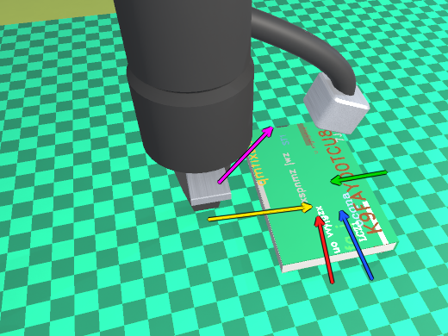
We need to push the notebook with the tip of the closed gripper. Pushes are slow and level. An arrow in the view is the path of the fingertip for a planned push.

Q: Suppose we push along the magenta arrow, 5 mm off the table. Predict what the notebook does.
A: It slides, and turns clockwise by about 25° (seen from above).
